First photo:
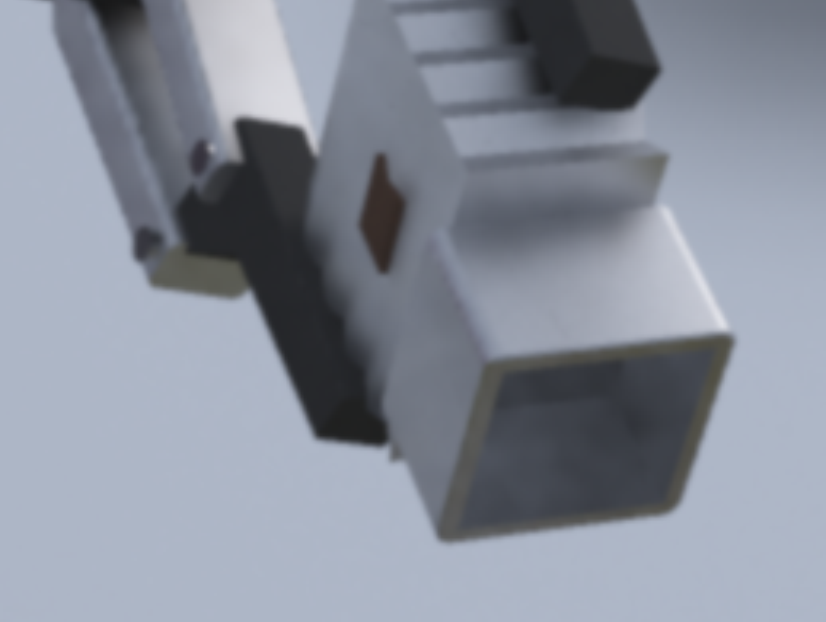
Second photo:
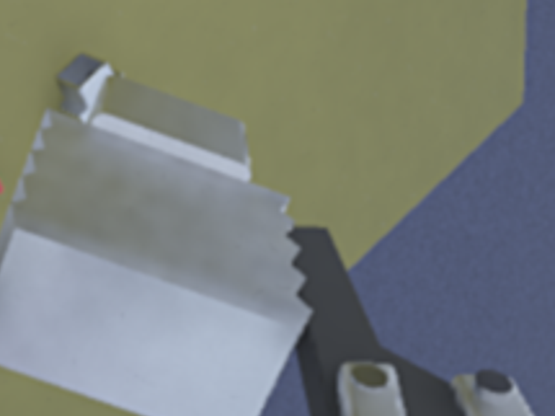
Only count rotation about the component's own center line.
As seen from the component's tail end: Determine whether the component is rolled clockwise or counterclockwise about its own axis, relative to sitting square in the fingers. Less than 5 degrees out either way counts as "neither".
Clockwise
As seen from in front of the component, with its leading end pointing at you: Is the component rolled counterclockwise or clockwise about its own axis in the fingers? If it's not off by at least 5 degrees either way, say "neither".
Counterclockwise
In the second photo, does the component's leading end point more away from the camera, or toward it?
Away
